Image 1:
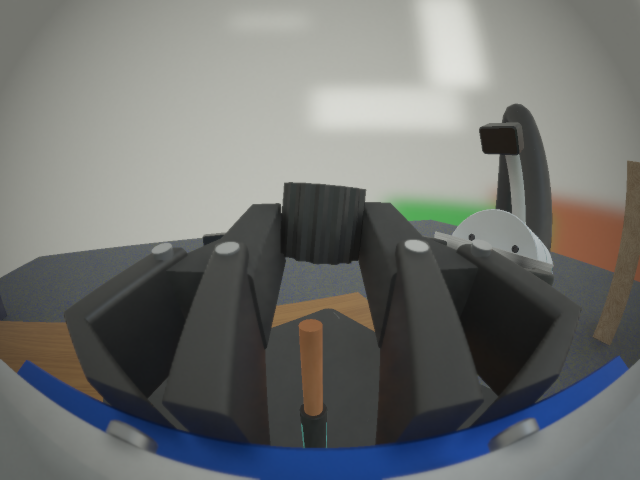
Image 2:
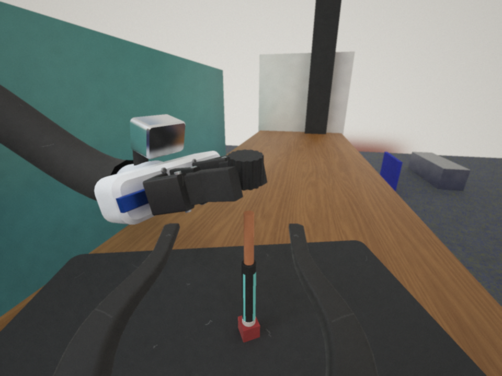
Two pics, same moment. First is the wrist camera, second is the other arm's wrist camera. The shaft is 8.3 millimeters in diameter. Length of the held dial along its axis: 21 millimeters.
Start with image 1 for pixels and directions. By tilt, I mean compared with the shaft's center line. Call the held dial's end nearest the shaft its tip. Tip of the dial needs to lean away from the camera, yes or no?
Yes
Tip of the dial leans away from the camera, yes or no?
No
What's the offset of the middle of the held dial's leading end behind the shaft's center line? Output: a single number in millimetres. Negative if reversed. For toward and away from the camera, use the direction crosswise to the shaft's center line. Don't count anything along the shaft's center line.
-0.3
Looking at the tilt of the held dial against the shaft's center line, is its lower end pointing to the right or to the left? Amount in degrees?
Left, 6°
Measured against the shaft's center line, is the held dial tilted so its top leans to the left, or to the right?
Right
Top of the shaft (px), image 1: [310, 325]
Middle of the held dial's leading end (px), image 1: [319, 253]
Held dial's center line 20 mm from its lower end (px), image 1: [325, 188]
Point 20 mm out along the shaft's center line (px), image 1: [309, 272]
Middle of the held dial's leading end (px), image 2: [246, 182]
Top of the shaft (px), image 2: [248, 213]
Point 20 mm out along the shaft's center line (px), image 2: [248, 189]
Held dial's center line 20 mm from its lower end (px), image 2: [245, 156]
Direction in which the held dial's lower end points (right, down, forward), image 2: [0.00, 0.89, 0.46]
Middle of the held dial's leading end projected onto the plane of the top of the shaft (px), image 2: [246, 214]
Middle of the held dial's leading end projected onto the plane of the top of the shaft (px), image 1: [320, 325]
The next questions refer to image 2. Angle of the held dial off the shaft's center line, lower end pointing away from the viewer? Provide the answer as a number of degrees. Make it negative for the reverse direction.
6
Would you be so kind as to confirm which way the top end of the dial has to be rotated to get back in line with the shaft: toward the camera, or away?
Away
